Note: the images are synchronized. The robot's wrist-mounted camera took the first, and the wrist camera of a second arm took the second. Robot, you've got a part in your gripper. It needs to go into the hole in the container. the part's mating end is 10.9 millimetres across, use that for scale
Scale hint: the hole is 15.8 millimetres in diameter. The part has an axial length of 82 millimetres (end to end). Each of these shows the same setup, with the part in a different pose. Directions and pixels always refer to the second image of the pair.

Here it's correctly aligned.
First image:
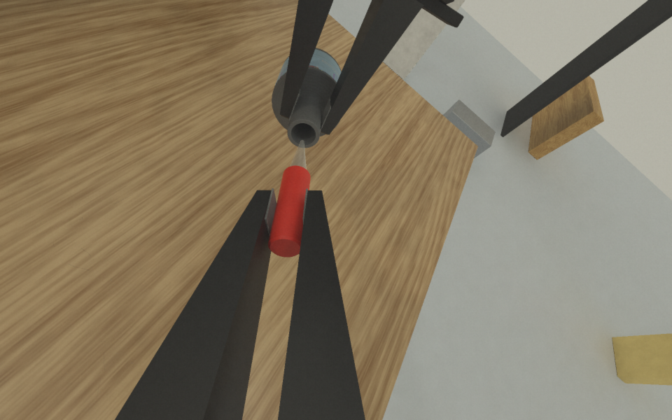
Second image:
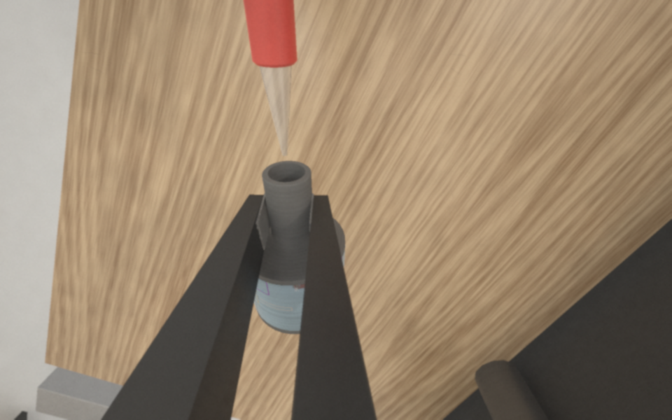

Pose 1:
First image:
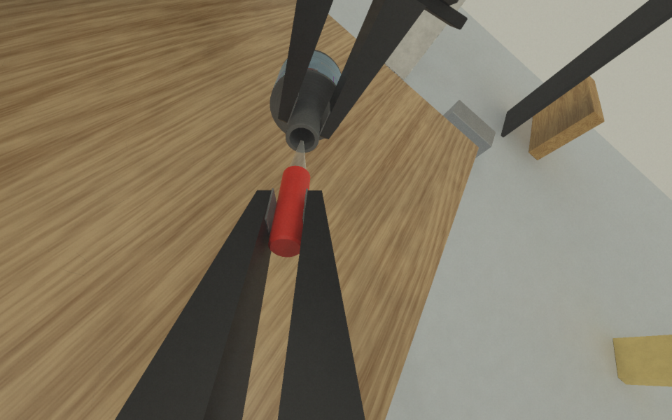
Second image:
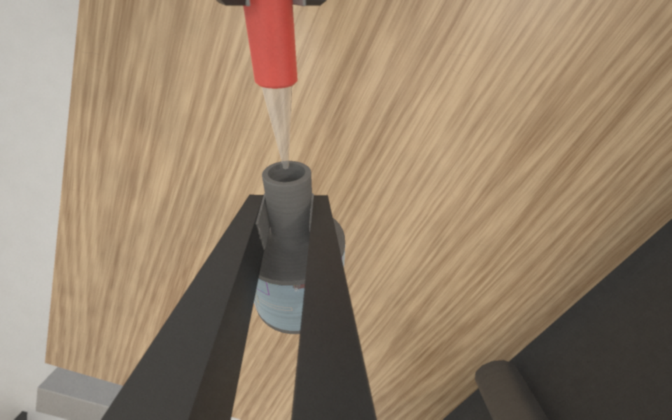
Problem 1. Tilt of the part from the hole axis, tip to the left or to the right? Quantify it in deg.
0°

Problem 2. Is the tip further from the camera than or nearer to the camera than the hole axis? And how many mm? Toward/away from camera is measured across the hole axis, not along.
Further, 0.7 mm

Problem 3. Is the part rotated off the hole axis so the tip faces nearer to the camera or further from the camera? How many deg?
0°

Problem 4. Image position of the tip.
(285,167)
